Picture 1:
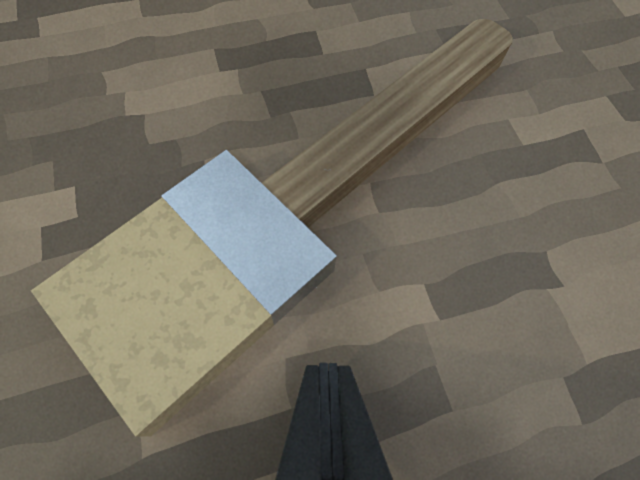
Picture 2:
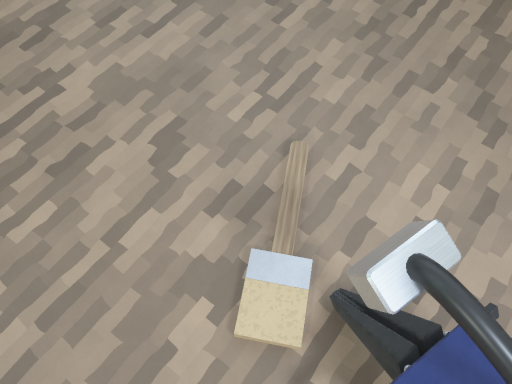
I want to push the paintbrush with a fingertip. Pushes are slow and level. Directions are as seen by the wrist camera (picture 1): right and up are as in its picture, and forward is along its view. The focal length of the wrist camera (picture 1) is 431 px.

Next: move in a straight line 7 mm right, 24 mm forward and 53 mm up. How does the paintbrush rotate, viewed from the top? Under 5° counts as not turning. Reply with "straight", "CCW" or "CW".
CCW
